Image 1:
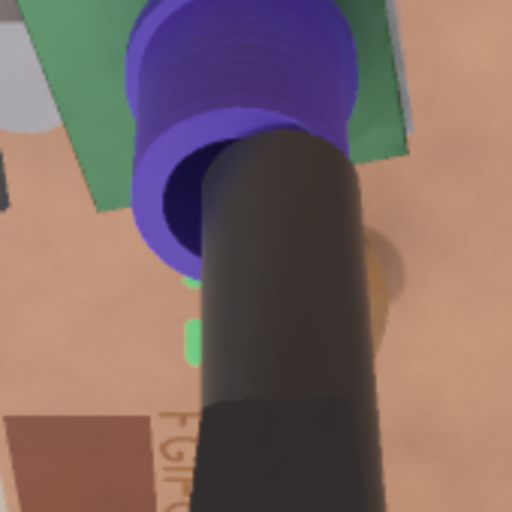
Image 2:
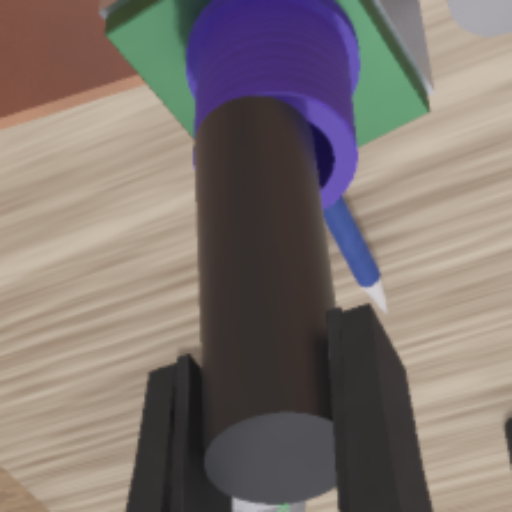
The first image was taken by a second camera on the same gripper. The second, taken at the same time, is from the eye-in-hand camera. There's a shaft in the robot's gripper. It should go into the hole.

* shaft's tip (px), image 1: (281, 195)
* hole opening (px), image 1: (241, 205)
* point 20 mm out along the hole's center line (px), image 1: (241, 313)
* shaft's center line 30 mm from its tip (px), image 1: (287, 374)
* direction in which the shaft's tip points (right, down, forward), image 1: [-0.02, -0.83, 0.55]
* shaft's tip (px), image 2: (253, 146)
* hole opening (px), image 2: (275, 162)
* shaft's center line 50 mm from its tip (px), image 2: (273, 370)
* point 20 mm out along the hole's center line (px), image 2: (277, 244)
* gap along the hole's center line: 0.7 mm
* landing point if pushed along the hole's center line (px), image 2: (253, 144)
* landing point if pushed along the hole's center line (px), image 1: (281, 191)
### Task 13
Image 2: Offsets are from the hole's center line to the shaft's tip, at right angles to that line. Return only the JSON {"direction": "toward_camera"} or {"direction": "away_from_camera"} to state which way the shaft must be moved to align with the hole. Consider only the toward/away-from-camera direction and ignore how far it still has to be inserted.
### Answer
{"direction": "away_from_camera"}
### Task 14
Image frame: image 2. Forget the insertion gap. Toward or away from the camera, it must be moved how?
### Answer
Away from the camera
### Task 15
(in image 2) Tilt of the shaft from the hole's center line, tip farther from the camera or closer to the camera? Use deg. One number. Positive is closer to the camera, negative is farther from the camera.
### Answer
-1
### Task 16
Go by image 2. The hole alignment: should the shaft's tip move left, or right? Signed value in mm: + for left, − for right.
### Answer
-3.6
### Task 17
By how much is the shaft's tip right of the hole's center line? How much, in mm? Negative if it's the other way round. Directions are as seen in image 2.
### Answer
-3.6
